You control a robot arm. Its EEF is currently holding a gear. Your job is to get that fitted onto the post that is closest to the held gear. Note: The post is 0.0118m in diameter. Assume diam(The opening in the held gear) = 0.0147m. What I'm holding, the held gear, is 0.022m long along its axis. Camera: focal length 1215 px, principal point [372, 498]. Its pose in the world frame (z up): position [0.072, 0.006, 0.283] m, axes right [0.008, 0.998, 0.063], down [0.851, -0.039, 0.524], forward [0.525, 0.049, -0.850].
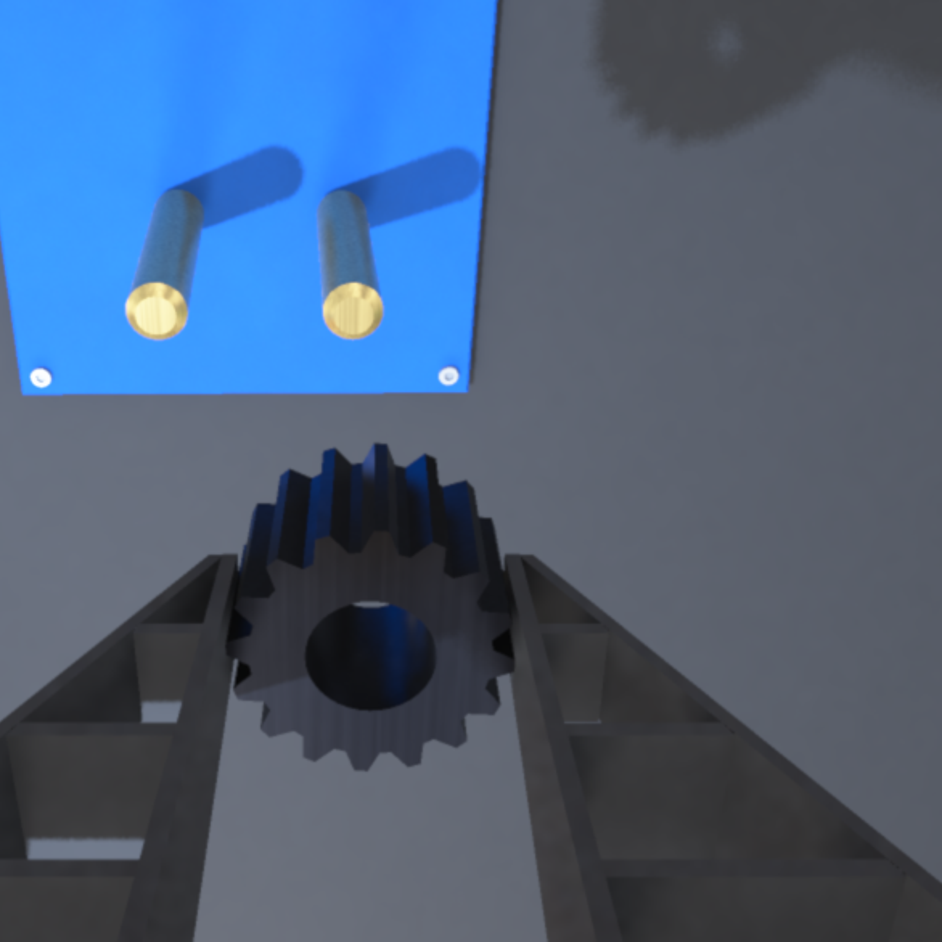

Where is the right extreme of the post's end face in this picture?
[373, 313]

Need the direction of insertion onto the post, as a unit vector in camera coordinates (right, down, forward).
[-0.06, -0.52, 0.85]

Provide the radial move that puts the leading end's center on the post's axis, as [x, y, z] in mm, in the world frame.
[5.5, 2.2, 0.0]

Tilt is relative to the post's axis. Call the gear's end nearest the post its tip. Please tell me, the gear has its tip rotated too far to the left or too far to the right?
Too far to the right.

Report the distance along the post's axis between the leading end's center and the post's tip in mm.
90.2 mm

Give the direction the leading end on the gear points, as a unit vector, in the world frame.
[0.07, 0.06, -1.00]

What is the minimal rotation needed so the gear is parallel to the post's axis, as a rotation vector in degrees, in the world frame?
[-4, 4, 0]

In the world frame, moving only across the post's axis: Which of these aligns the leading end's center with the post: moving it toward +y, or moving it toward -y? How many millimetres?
2.2 mm +y

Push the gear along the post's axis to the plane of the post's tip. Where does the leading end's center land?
[341, 289]

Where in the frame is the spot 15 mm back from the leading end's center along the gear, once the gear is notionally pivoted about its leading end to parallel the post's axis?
[378, 631]

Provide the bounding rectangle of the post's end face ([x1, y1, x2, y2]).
[333, 297, 373, 334]

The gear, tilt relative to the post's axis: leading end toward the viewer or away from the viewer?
away

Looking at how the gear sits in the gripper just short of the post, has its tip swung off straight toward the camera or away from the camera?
Its tip has swung 4.3° away from the camera.

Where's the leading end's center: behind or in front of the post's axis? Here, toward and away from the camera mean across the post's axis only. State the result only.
in front

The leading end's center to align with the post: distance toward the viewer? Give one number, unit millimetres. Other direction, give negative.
-5.7

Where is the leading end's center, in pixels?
[371, 558]

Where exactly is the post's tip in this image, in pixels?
[353, 315]

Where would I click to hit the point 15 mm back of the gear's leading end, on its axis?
[370, 624]
